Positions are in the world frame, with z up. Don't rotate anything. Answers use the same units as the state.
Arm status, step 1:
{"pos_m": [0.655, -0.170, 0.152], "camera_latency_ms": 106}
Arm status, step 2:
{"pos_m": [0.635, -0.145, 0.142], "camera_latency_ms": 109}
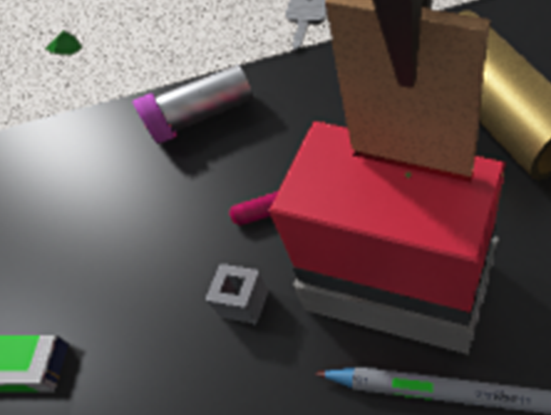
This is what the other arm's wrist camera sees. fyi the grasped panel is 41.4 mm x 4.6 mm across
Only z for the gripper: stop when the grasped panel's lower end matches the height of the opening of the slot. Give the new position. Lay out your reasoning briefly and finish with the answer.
Now at [0.635, -0.145, 0.142]
Move by [0.000, 0.000, -0.003]
x: 0.635 + 0.000 = 0.635
y: -0.145 + 0.000 = -0.145
z: 0.142 - 0.003 = 0.139
Final answer: [0.635, -0.145, 0.139]

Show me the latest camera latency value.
109 ms

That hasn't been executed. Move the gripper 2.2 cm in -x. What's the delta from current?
[-0.022, 0.000, 0.000]

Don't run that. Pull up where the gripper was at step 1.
[0.655, -0.170, 0.152]
